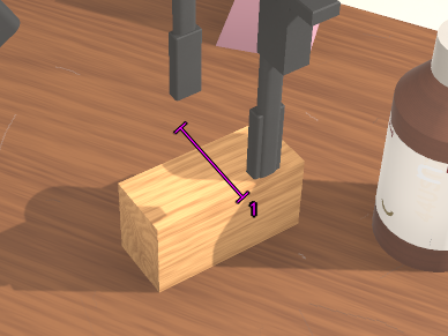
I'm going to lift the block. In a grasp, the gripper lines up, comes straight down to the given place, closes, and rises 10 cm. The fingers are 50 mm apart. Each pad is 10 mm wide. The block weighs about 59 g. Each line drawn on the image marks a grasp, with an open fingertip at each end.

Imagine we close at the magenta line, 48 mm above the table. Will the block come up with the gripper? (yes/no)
no
